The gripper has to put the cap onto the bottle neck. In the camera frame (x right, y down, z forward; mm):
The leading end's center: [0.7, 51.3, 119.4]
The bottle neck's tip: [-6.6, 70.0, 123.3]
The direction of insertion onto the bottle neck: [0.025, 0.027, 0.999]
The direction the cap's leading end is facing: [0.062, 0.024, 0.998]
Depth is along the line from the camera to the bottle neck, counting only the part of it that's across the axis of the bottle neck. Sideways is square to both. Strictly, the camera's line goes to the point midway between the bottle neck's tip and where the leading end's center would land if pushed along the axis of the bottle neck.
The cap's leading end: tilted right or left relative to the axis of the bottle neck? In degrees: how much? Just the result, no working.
2.1 degrees right

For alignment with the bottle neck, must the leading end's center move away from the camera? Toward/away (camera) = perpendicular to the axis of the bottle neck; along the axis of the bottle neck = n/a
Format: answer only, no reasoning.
yes

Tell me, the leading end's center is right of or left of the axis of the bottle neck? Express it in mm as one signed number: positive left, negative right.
-5

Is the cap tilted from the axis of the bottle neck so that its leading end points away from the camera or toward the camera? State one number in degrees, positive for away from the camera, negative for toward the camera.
-0.4
